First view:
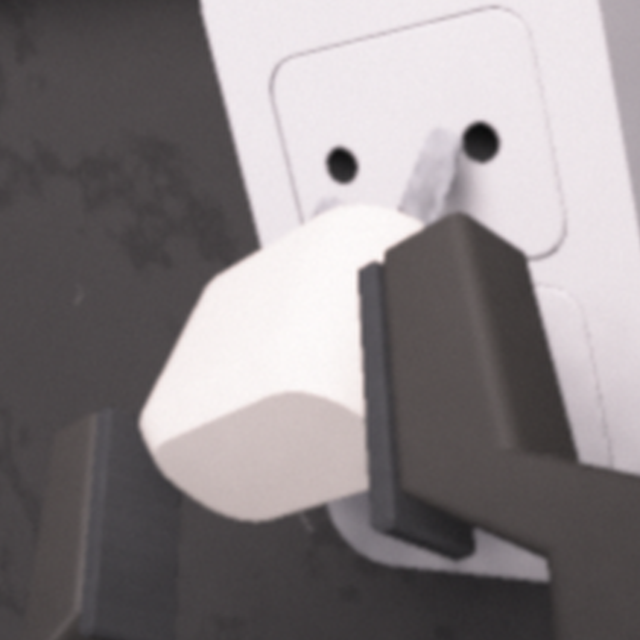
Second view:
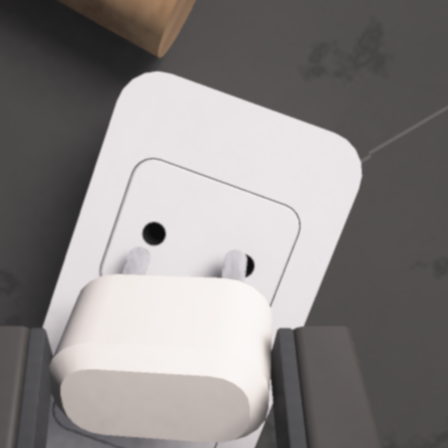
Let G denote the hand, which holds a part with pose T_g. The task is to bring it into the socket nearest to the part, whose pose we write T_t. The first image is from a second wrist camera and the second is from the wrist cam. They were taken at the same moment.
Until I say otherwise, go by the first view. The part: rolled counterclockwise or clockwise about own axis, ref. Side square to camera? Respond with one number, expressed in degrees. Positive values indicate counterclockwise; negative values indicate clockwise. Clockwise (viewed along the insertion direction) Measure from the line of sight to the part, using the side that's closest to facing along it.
-28
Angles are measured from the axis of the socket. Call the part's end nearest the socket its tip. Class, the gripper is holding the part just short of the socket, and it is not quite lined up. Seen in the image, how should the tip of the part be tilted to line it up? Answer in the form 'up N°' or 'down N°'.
down 29°
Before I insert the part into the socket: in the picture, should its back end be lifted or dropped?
Lifted
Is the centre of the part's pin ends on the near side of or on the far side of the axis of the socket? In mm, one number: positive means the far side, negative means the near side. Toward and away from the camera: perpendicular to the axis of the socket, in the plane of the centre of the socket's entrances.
2
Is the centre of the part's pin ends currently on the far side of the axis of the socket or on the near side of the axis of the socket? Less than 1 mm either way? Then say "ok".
Far side
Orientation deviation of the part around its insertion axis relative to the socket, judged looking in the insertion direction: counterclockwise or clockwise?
counterclockwise
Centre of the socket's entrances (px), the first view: (408, 154)
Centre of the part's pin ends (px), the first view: (386, 175)
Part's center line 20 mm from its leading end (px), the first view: (335, 299)
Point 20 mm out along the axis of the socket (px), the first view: (316, 196)
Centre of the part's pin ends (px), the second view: (187, 255)
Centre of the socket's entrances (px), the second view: (198, 249)
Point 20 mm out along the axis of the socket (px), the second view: (197, 259)
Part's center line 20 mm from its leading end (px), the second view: (173, 319)
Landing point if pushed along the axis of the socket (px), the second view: (187, 254)
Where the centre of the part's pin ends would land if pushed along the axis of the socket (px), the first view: (398, 169)
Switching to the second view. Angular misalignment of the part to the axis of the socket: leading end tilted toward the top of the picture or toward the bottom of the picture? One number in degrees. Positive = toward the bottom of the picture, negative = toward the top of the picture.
-28
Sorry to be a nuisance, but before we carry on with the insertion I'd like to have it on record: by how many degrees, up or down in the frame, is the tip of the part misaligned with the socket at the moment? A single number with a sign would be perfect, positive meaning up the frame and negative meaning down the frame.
+28°
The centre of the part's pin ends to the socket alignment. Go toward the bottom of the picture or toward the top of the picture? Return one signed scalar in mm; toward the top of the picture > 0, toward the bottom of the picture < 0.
1
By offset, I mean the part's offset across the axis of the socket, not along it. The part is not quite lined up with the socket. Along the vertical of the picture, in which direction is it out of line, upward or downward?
Downward
